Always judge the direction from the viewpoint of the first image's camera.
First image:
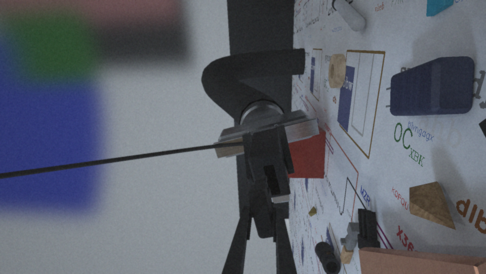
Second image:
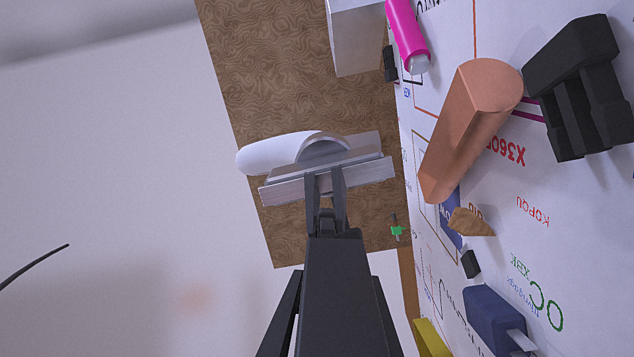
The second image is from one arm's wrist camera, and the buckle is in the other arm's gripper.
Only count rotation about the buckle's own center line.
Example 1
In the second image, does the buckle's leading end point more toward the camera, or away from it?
Toward
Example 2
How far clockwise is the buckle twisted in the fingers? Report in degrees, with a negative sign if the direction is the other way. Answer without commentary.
-17.2
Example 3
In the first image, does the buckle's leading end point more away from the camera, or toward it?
Away
